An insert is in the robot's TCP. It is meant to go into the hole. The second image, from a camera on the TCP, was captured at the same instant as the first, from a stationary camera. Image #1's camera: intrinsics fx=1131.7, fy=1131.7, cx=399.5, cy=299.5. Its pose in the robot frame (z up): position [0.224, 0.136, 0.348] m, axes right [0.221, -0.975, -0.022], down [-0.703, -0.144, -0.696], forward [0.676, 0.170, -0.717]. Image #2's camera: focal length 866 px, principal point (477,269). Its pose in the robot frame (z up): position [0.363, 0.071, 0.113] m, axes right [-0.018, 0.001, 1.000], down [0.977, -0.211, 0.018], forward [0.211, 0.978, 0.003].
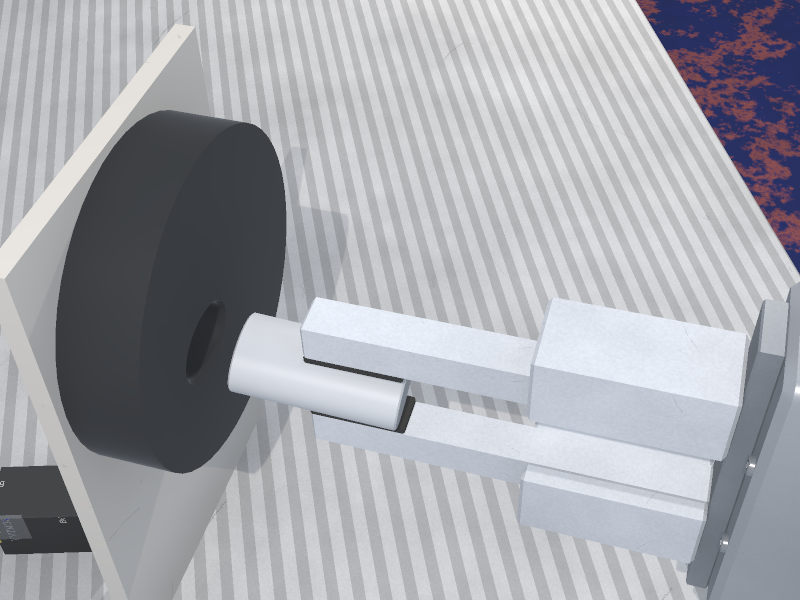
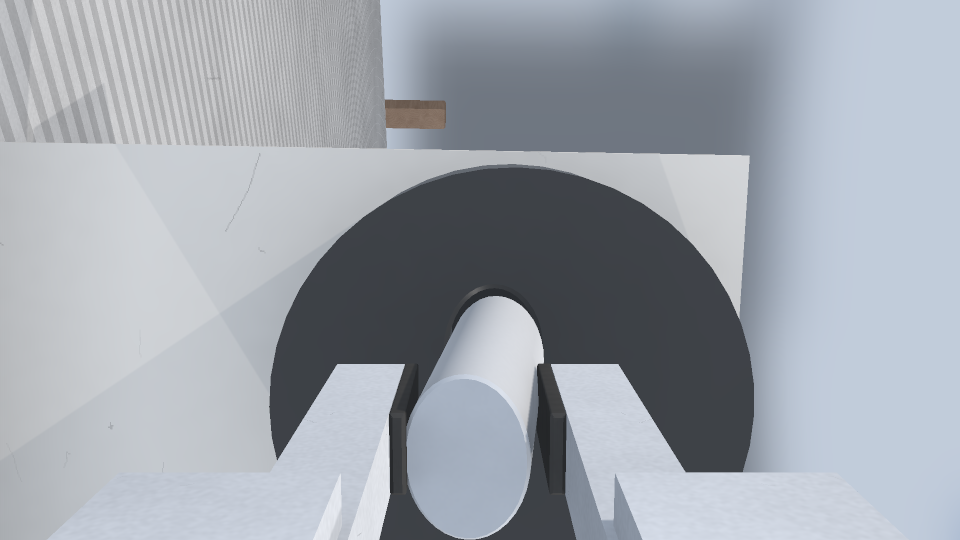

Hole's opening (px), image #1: (206,341)
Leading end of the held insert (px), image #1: (241,351)
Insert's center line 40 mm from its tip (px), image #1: (383,384)
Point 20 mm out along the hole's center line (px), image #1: (274,356)
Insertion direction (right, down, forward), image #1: [-0.96, -0.19, 0.21]
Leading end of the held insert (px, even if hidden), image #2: (496,358)
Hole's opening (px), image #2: (493,349)
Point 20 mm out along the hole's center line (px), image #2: (495,376)
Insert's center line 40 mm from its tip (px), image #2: (471,442)
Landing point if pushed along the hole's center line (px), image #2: (495,344)
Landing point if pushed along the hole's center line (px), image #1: (205,343)

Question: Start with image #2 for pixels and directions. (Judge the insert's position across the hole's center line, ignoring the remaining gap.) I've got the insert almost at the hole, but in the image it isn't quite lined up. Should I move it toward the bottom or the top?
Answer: bottom

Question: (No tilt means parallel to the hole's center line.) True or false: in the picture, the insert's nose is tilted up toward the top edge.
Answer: True

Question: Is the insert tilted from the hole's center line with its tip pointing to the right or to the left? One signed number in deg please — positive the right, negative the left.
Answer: 7

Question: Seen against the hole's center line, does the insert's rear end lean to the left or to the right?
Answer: Left

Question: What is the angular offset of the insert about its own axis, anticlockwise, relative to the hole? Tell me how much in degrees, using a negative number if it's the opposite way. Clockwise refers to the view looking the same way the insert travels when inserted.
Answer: 1

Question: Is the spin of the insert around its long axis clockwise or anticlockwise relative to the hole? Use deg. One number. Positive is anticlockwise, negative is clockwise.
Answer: 1
